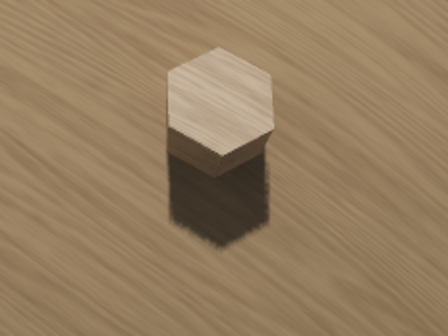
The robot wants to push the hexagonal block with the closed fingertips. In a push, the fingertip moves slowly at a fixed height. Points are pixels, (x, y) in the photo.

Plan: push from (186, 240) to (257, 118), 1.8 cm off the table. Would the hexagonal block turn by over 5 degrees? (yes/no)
yes
